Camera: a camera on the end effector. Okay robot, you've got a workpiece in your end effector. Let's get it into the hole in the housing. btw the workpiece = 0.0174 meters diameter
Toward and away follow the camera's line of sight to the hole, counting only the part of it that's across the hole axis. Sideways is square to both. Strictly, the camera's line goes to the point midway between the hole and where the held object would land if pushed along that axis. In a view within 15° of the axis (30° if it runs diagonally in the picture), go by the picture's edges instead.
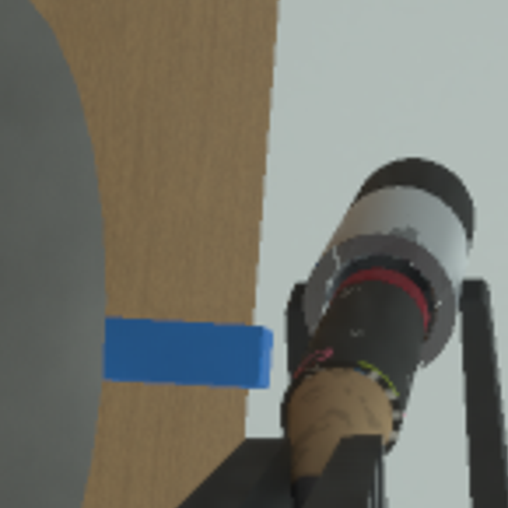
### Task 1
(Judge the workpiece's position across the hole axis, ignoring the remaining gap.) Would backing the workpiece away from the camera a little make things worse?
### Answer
No
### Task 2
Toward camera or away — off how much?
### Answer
2 mm toward the camera.
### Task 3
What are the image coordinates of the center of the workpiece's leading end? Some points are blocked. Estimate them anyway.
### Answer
[379, 314]
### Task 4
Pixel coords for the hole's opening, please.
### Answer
[380, 307]
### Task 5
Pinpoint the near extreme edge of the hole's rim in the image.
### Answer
[398, 259]
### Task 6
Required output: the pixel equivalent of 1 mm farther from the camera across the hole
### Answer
5.2
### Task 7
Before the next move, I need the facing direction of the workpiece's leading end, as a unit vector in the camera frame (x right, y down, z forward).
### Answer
[-0.05, -0.29, 0.95]
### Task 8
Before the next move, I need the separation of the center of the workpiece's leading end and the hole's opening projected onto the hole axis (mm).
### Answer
10
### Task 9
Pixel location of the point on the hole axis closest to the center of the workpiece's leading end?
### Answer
[374, 323]
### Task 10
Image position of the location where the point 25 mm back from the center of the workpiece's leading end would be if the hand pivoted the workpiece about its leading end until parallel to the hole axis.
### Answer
[362, 359]
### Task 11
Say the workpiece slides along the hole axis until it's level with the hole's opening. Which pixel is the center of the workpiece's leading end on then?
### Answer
[385, 298]
